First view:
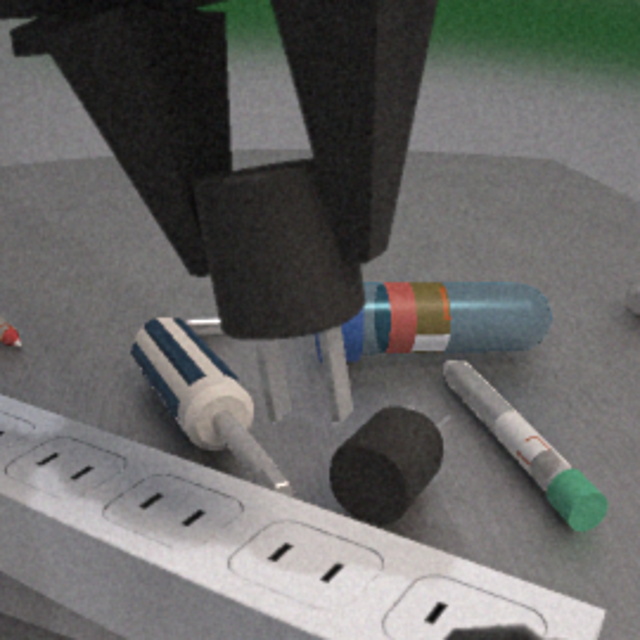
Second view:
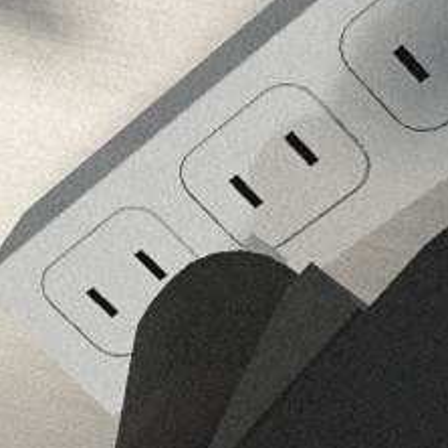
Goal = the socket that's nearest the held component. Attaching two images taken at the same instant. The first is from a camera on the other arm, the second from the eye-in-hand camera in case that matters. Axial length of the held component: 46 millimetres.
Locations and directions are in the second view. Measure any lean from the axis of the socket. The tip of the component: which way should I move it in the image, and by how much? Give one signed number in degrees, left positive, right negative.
-7°

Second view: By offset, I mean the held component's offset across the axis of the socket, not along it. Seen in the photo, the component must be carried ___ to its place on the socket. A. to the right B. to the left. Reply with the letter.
A

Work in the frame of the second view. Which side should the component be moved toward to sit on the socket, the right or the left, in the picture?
right

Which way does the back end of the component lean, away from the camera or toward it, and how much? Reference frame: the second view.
Toward the camera, 10 degrees.

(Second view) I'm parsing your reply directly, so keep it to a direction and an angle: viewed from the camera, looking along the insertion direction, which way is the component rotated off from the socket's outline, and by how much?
counterclockwise 9°
